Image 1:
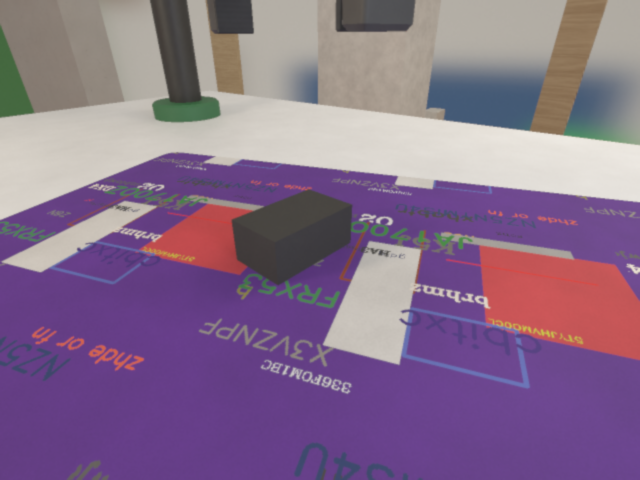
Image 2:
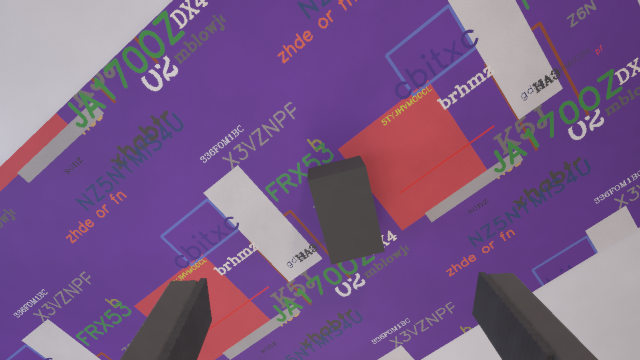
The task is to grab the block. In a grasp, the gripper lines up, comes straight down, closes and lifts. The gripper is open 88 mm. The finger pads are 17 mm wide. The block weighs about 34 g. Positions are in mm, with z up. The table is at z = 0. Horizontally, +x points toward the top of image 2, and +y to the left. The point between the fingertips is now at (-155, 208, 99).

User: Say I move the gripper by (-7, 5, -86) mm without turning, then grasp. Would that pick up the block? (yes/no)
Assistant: yes
